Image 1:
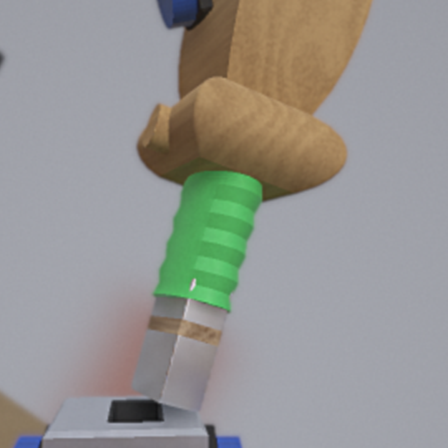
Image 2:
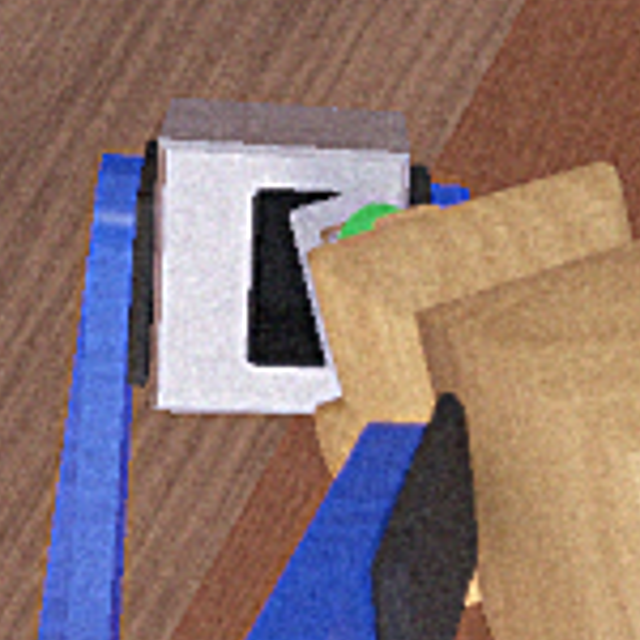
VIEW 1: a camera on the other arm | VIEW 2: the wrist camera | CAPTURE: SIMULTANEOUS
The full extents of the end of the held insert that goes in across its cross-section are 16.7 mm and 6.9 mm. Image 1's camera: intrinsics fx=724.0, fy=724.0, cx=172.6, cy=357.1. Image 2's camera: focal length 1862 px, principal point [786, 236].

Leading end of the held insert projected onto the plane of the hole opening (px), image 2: [341, 276]
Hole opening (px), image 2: [294, 279]
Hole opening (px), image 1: [135, 410]
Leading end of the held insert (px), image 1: [163, 400]
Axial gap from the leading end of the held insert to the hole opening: 0.0014 m
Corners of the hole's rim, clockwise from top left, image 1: [114, 400], [157, 399], [160, 421], [110, 422]
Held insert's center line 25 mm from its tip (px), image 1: [204, 250]
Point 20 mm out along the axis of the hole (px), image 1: [133, 284]
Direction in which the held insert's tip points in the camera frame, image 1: [-0.27, 0.96, 0.00]
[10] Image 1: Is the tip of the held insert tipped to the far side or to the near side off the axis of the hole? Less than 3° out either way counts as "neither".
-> Near side
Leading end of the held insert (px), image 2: [341, 281]
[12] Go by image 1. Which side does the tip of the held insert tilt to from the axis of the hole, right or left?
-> Left
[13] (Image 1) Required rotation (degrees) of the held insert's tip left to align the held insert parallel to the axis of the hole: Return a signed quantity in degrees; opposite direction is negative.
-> -16
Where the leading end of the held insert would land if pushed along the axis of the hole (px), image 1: [163, 408]
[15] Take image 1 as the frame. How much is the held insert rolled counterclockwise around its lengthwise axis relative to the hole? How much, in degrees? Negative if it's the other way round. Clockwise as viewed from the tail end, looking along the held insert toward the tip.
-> +16
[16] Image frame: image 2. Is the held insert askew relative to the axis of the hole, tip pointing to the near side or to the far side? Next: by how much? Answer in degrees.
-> Far side, 6°
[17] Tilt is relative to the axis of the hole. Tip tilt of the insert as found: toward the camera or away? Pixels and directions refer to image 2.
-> As found, the tip is tilted 6° away from the camera.
